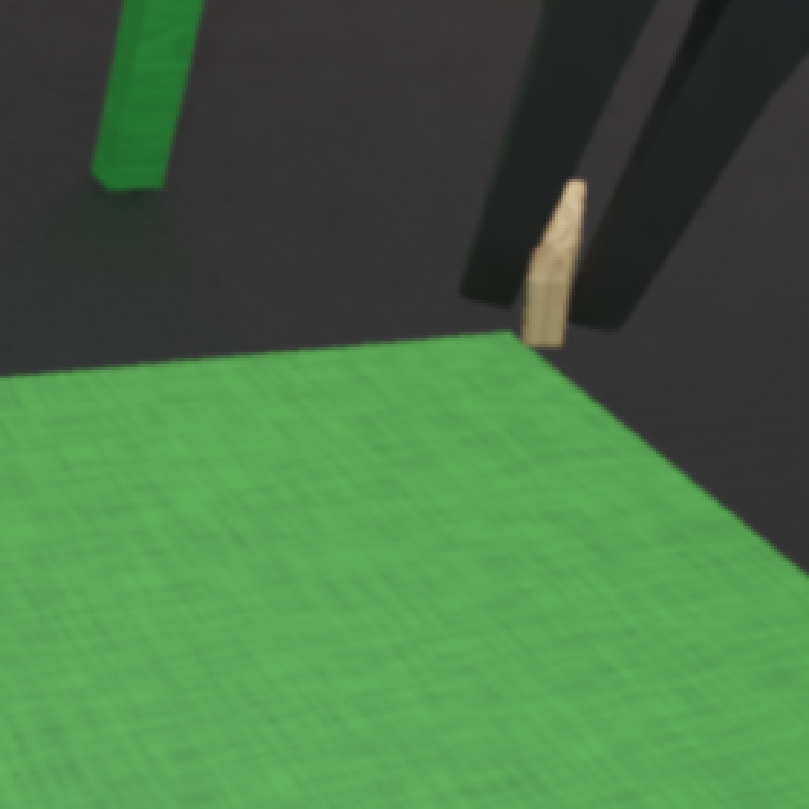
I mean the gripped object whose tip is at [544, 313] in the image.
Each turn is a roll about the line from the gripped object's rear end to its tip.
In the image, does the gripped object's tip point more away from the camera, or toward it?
Toward
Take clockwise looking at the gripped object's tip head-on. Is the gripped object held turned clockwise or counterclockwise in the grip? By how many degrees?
17° counterclockwise
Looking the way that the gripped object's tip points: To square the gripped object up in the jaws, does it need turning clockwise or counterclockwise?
Counterclockwise
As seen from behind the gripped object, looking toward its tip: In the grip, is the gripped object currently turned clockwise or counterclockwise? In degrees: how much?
17° clockwise
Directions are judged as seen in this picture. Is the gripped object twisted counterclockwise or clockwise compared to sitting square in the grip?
Counterclockwise
